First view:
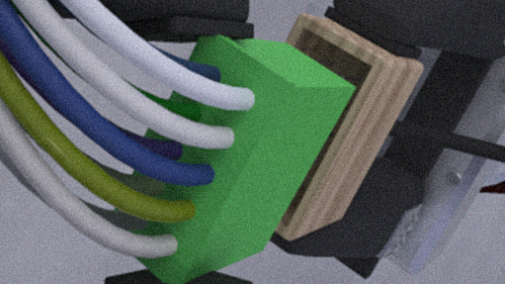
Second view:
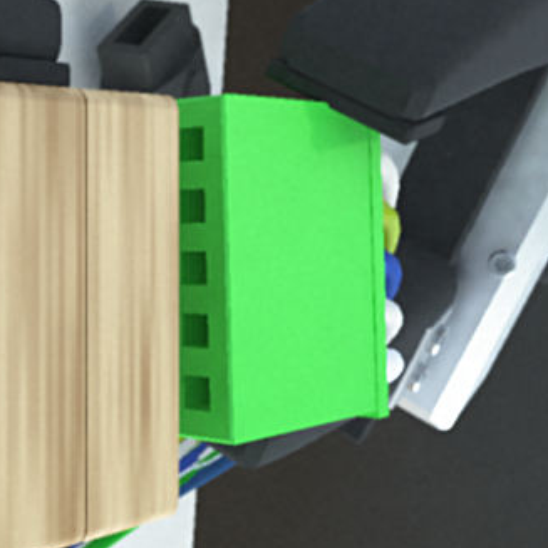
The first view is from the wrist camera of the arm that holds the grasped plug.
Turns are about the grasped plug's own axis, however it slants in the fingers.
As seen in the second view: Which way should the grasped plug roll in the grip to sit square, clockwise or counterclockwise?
clockwise

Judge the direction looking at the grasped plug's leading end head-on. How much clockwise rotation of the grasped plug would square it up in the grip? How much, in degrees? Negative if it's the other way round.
30.7

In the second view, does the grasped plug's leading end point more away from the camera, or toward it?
toward

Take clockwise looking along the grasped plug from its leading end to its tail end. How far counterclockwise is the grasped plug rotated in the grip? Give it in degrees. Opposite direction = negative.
30.7
